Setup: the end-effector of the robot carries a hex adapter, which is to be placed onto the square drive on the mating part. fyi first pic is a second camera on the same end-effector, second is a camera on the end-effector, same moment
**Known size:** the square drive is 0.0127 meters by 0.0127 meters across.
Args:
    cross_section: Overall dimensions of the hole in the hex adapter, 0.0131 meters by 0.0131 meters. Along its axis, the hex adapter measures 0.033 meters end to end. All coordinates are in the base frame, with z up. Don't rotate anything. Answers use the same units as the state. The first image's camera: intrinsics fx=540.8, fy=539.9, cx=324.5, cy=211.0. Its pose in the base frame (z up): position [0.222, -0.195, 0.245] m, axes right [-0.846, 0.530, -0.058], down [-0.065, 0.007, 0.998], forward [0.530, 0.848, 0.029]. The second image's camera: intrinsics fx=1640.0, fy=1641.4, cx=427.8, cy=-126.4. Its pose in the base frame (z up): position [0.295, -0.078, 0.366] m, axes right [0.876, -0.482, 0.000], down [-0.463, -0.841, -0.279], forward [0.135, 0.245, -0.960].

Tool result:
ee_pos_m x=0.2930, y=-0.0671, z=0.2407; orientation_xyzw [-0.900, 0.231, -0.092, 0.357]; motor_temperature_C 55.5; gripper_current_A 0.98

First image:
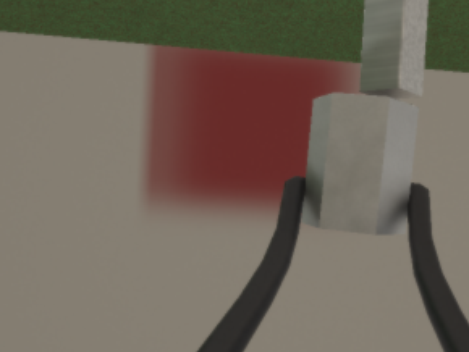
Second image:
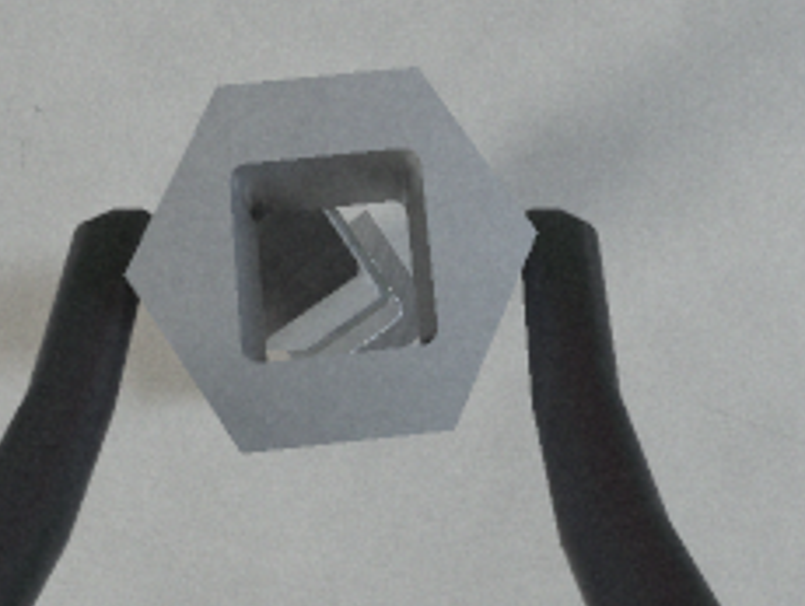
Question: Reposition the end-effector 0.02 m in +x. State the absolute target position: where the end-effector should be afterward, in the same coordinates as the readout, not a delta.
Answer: x=0.3130, y=-0.0671, z=0.2407
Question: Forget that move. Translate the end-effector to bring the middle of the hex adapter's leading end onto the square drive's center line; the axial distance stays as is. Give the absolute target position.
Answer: x=0.2885, y=-0.0613, z=0.2407
